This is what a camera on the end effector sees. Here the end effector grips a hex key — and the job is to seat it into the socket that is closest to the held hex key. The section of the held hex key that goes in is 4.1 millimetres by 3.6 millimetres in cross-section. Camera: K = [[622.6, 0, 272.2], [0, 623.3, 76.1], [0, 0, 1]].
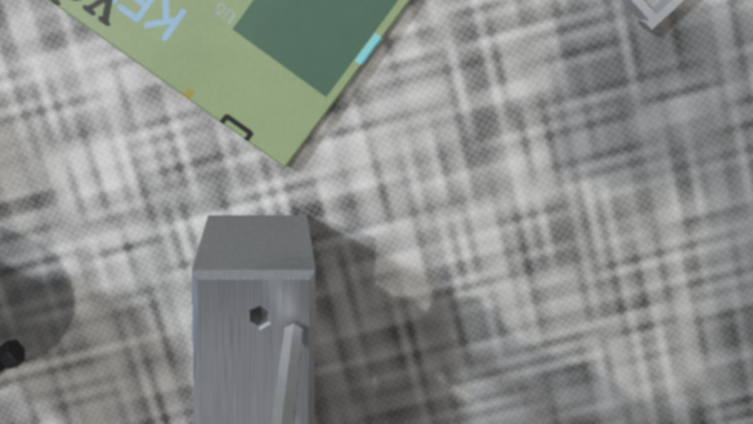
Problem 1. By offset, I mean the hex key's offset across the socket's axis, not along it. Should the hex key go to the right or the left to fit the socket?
It should go to the left.

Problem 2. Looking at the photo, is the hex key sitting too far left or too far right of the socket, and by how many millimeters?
Too far right, 7.0 mm

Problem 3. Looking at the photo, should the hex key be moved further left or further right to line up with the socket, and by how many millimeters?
Further left, 7.0 mm

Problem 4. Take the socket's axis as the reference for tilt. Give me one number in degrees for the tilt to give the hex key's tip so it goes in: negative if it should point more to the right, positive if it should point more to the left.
+6°

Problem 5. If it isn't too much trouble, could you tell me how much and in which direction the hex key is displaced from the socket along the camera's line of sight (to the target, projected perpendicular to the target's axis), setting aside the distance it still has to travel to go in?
2.5 mm away from the camera

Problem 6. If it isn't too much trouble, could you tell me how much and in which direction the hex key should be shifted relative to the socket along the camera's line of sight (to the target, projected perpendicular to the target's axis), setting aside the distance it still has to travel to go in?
2.5 mm toward the camera

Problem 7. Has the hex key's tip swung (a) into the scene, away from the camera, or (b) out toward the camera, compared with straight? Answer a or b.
b

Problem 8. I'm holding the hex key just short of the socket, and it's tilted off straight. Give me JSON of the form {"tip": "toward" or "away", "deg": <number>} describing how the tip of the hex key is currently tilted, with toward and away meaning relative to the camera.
{"tip": "toward", "deg": 6}

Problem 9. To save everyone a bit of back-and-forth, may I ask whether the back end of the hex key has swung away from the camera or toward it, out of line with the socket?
Away
